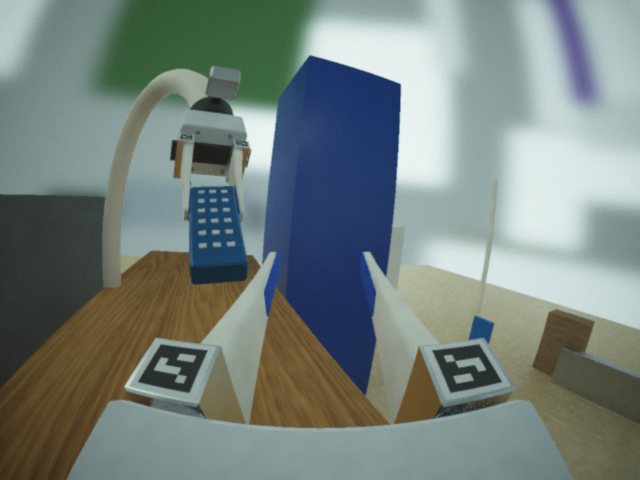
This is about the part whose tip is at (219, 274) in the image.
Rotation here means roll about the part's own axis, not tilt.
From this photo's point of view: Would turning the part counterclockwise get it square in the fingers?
No

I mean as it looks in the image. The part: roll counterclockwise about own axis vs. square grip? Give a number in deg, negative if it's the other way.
7
